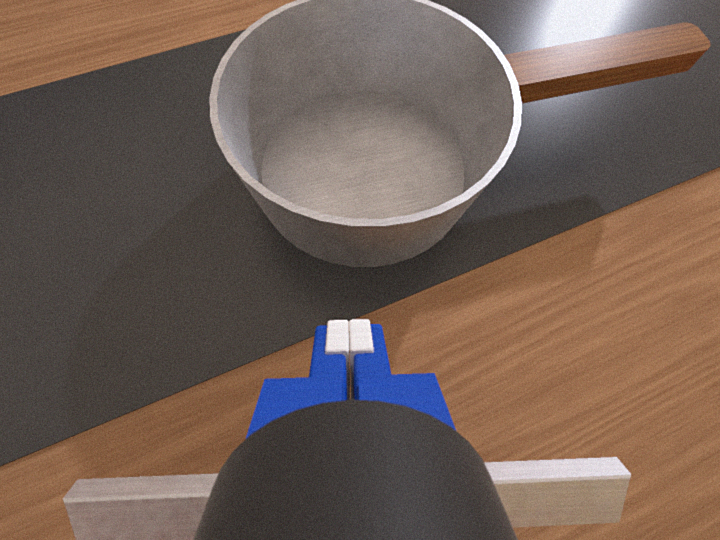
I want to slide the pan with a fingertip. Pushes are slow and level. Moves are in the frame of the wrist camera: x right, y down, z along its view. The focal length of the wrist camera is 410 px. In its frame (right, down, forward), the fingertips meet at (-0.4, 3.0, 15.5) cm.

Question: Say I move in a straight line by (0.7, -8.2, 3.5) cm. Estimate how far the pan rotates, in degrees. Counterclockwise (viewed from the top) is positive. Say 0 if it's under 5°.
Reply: 0
